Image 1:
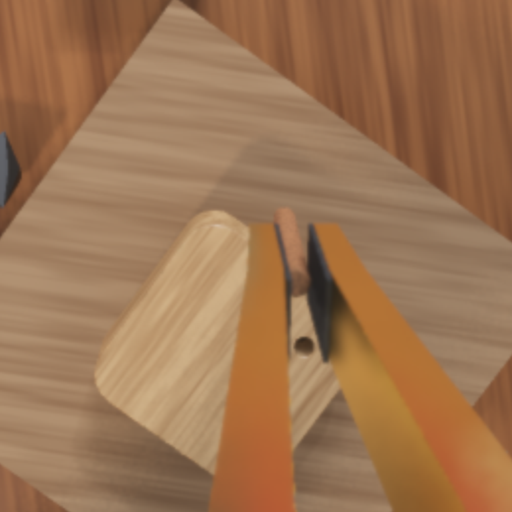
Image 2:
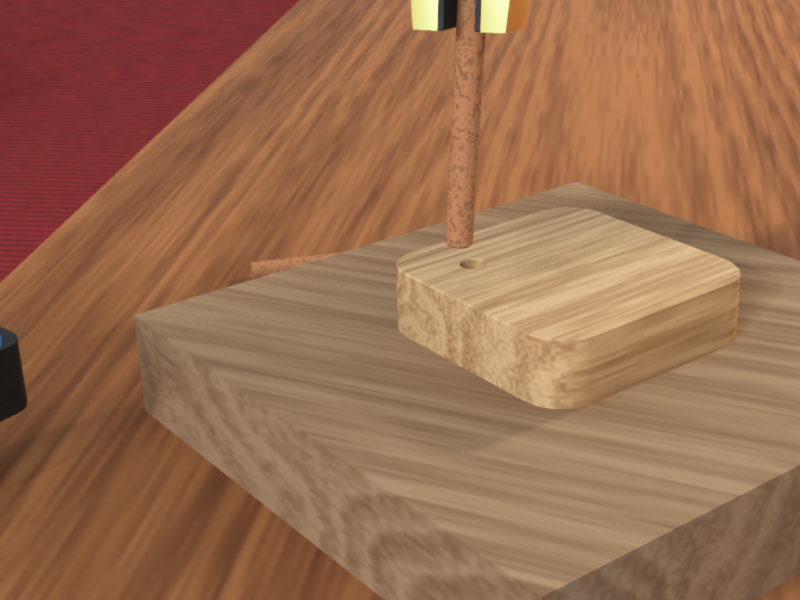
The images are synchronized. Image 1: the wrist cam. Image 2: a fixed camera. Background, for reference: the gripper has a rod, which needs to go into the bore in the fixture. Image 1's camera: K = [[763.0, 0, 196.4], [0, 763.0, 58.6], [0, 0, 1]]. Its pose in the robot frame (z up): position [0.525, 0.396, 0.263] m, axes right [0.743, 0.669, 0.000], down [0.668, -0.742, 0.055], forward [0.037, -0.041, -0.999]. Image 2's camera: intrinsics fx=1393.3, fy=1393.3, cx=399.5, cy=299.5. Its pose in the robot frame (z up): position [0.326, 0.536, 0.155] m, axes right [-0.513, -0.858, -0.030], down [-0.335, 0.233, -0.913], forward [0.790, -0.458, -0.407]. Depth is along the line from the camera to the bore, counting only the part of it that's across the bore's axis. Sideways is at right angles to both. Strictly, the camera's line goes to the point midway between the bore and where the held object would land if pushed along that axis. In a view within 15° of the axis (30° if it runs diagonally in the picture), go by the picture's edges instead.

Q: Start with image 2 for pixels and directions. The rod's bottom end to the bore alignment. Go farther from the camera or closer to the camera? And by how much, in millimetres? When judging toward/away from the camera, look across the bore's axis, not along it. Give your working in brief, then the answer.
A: Image 2: tip at (458, 243), bore at (472, 263)
Image 1: tip at (284, 217), bore at (304, 347)
Let g be the gap along the axis, d the offset away from image 2's camera, and s the offset to the right in image 2
s ≈ -3.5 mm
In image 2 it looks 4.7 mm out along the axis: 0.92 g + 0.38 d = 4.7
In image 1 it looks -37.0 mm out along the axis: 0.42 g + 0.91 d - 0.05 s = -37.0
Solving: g = 27.2 mm, d = -53.4 mm
=> 53.4 mm farther

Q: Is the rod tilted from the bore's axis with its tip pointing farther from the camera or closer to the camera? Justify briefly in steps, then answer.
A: If it were straight, the rod would be seen about 68° from end-on
It's seen about 66° from end-on
Its rear end leans 68 - 66 = 2° closer to the camera, so its tip points farther from the camera
=> Farther
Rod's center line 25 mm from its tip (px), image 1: (288, 239)
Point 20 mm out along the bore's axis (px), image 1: (313, 374)
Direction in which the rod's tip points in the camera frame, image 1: [0.07, -0.03, 1.00]
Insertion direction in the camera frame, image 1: [0.00, -0.05, 1.00]
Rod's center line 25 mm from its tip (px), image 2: (464, 145)
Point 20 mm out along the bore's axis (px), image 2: (472, 196)
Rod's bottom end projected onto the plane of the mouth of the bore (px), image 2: (460, 347)
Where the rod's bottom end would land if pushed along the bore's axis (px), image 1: (275, 196)
